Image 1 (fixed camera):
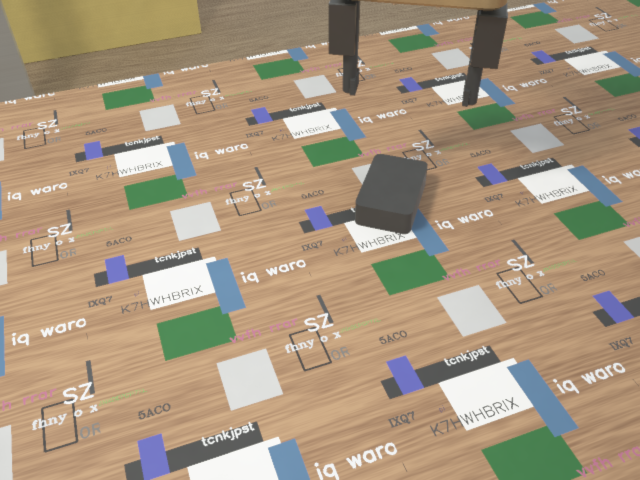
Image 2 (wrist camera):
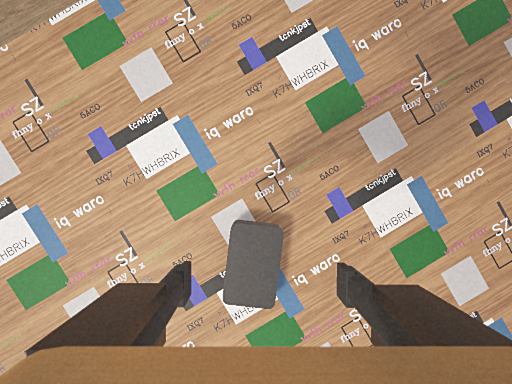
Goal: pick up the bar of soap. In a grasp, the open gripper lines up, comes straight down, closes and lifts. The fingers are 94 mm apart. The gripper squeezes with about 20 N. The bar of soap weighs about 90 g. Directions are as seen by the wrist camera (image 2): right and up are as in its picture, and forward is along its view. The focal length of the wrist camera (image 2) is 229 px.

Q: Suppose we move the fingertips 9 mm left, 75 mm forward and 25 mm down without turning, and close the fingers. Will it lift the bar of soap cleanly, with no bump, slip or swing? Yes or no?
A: No
